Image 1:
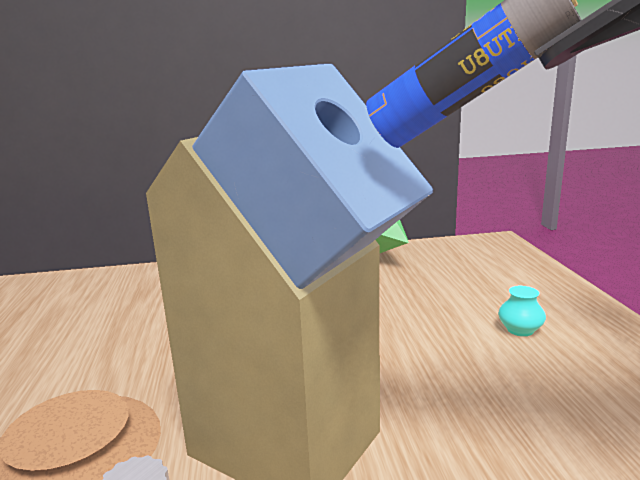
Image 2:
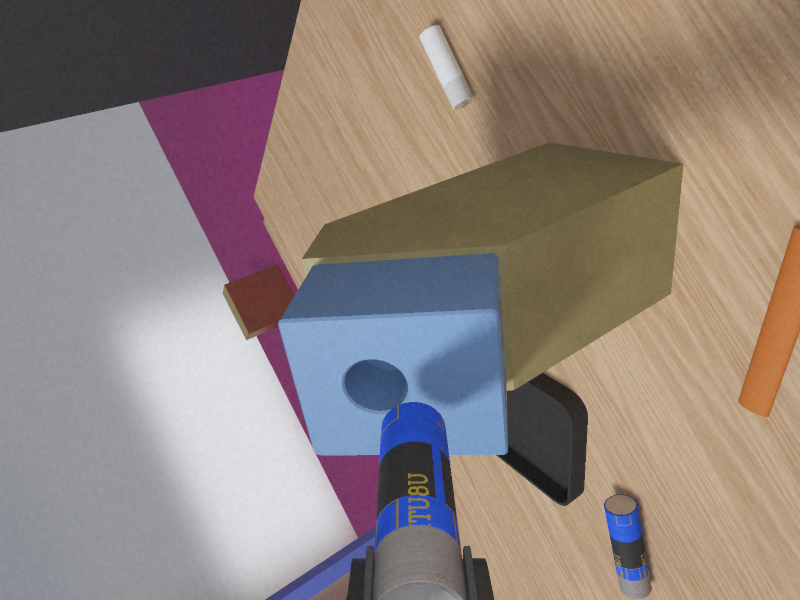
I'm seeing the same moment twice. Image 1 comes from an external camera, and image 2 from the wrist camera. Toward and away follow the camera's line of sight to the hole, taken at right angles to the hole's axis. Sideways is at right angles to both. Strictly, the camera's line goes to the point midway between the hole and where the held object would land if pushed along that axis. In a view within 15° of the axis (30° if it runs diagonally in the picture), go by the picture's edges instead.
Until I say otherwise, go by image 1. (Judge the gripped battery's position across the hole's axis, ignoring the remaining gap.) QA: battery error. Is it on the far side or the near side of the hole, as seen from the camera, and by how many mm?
Near side, 8 mm

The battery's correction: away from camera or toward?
Away from the camera.

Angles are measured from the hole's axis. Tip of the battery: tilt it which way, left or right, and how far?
11° to the right

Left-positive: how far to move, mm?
13 mm
